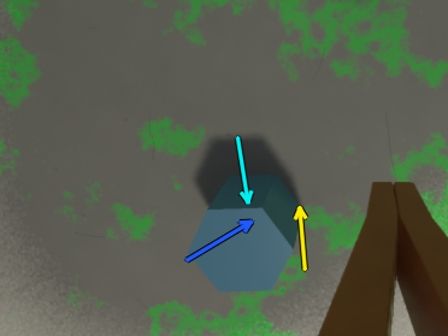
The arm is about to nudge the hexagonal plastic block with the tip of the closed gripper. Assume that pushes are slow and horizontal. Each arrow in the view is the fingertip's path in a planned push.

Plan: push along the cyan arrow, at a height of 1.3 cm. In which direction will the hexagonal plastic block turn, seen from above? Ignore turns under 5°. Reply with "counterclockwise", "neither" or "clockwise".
neither
